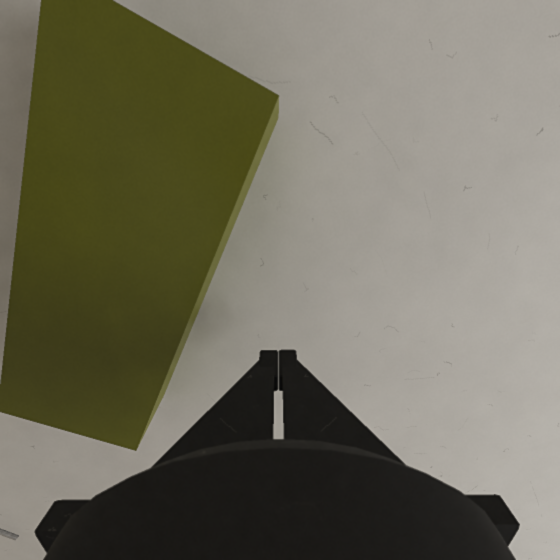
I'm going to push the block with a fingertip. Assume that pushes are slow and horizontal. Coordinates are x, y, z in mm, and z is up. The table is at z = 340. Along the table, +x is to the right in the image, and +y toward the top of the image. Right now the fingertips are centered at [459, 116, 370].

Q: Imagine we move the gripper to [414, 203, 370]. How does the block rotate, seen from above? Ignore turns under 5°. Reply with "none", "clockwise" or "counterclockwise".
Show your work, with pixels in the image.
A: The push goes from [278, 356] to [131, 130].
In the image, it goes mostly up.
The center of mass is at [130, 272]. Projected to the push's height, it's at [113, 284].
The push's line passes right of the center of mass.
Pushing up, right of the center of mass, turns it counterclockwise.
Answer: counterclockwise

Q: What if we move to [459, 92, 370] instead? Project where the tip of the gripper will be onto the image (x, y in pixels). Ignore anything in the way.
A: [278, 400]

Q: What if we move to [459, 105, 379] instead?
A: [278, 392]

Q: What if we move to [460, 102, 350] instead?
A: [278, 354]
